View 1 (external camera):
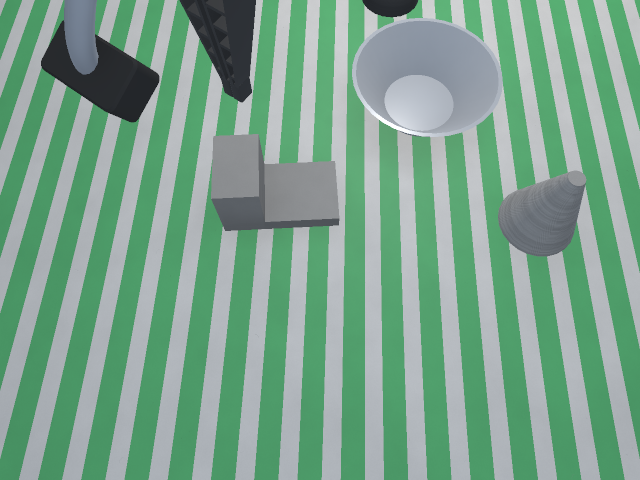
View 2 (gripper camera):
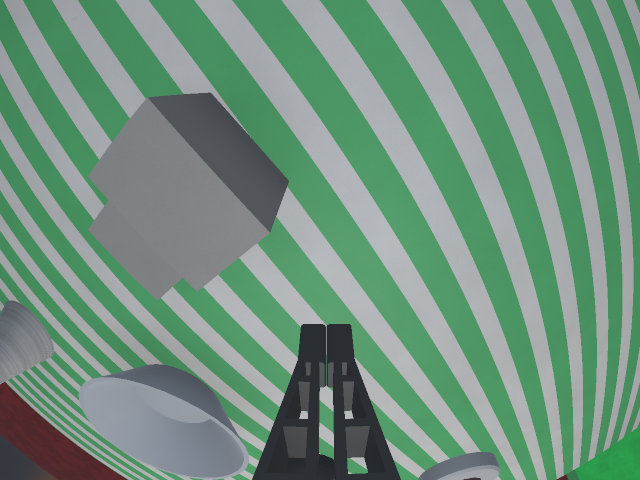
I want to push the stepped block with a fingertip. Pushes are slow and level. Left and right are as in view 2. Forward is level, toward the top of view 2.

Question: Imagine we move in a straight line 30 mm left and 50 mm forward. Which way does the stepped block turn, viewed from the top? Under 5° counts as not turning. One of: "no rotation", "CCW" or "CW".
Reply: CCW

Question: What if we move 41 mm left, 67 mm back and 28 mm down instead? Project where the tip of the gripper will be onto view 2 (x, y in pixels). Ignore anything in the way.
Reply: [255, 386]

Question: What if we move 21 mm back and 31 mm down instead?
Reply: [325, 326]
